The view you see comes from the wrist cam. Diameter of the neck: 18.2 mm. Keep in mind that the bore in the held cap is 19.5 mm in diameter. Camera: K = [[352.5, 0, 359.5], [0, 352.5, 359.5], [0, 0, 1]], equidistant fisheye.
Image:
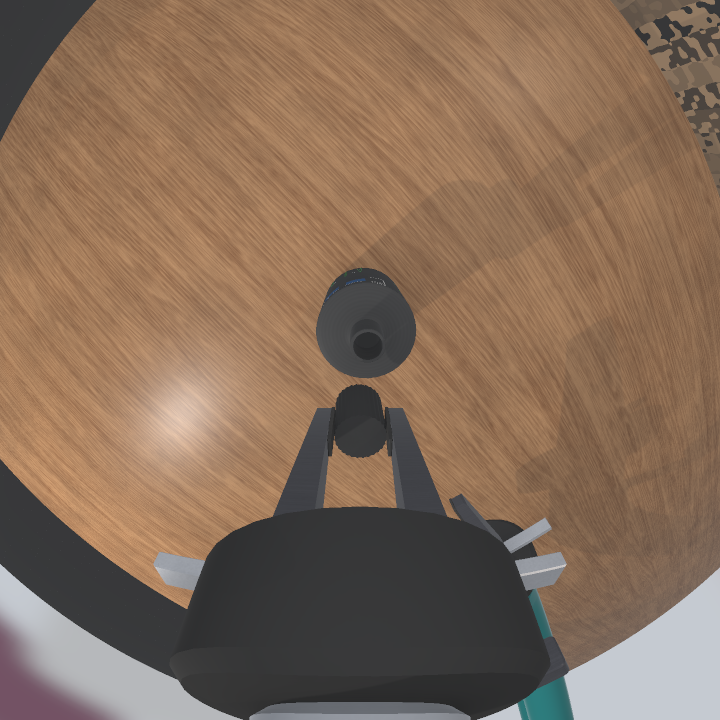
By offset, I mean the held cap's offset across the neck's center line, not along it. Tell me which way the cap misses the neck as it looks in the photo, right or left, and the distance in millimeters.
Left, 6.7 millimeters
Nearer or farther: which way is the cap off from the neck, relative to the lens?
Farther
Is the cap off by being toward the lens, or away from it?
Away from the lens, 31.4 mm.
